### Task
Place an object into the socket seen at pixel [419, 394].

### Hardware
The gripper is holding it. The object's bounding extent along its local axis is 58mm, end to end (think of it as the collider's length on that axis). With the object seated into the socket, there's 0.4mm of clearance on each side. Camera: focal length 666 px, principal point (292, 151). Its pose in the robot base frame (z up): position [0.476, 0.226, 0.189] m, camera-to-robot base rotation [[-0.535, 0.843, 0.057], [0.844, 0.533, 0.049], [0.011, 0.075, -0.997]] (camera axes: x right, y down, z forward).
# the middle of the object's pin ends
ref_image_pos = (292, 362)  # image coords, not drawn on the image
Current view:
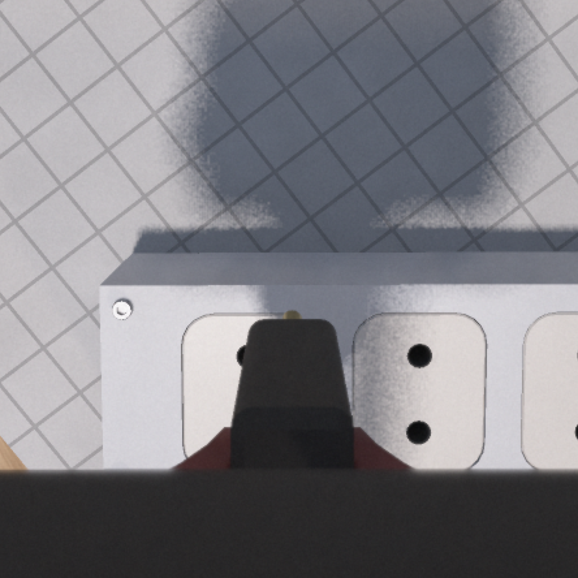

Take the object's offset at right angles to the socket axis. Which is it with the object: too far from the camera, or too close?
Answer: Too close to the camera, 21.4 mm.
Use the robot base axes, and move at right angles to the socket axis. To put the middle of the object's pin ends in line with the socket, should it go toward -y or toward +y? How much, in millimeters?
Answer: 33.4 mm +y
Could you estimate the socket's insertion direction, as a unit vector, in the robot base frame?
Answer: [0.00, 0.00, -1.00]
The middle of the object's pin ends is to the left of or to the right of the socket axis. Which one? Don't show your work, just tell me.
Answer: left
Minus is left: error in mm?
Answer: -26.0 mm
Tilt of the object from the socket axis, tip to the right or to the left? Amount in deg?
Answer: 1 deg right
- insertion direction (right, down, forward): [-0.01, -0.07, 1.00]
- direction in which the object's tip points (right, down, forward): [0.00, -0.08, 1.00]
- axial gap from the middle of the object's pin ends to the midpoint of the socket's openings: 15.1 mm
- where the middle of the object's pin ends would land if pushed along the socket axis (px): (291, 337)
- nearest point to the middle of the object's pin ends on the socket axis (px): (433, 424)
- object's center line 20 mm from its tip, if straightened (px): (293, 404)
